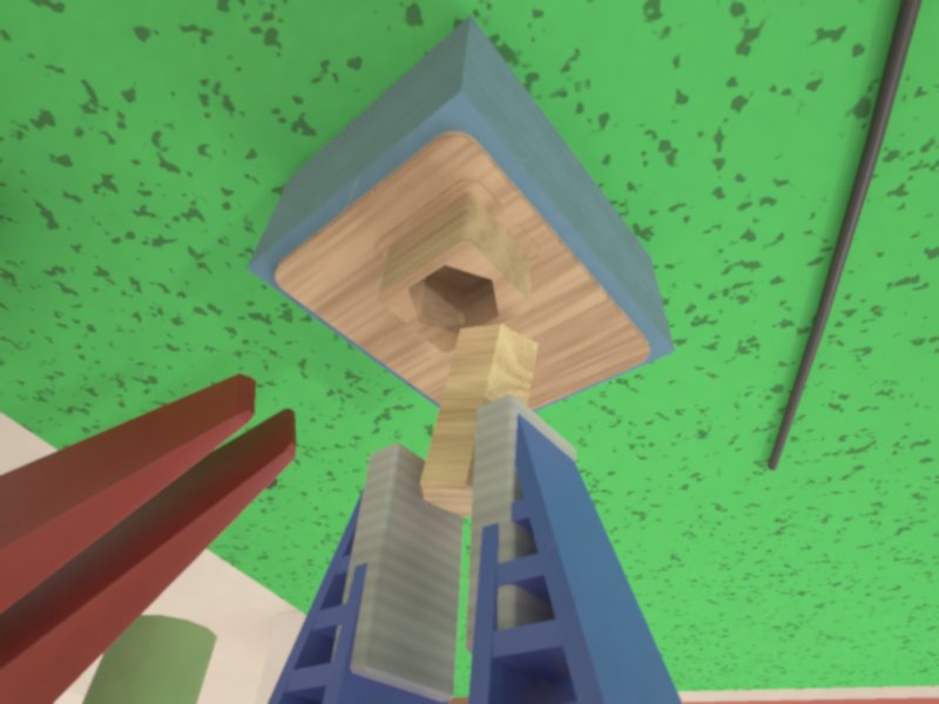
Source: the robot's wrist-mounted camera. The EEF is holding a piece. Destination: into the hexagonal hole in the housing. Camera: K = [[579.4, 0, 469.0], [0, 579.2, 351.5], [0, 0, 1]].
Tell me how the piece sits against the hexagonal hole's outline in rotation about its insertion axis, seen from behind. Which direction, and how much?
Clockwise, 13 degrees
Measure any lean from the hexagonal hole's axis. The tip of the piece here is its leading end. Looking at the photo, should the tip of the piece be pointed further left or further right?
It should be pointed further left.
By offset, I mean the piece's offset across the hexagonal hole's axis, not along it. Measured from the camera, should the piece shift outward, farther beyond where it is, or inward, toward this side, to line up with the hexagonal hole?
Inward
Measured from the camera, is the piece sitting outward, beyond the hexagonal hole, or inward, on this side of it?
Outward
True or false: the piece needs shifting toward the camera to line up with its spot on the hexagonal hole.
True
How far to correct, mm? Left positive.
8.3 mm
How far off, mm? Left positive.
-8.3 mm
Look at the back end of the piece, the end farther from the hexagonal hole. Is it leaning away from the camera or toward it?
Away
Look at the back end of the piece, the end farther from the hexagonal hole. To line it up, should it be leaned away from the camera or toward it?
Toward it
